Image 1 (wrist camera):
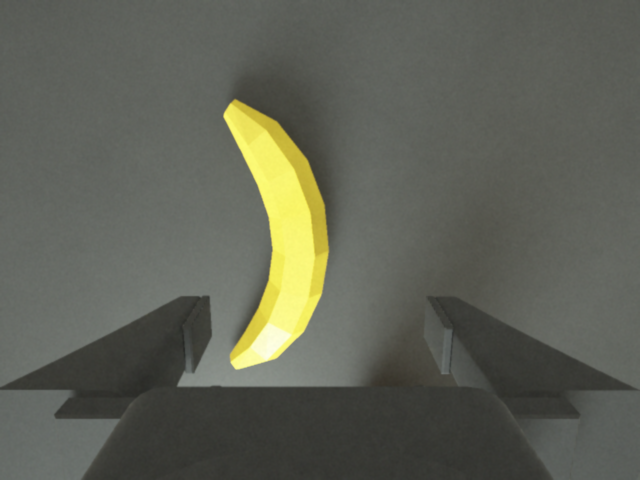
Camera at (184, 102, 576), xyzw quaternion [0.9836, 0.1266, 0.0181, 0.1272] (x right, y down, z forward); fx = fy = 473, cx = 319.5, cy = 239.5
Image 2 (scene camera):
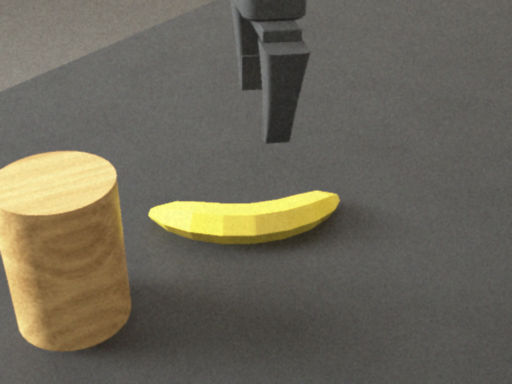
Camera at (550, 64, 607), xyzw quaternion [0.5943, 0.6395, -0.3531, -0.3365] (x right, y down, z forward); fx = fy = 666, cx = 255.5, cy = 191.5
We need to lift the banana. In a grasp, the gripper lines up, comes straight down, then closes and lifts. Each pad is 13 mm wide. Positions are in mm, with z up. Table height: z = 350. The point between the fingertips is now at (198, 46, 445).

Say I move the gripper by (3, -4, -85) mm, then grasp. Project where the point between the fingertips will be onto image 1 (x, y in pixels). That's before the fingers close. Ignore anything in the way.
(320, 251)

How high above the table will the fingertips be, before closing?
9 mm

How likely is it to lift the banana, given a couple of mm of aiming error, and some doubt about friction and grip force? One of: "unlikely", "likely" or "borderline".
borderline

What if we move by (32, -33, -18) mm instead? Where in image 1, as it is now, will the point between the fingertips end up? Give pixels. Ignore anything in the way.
(380, 398)

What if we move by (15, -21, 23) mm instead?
(353, 436)
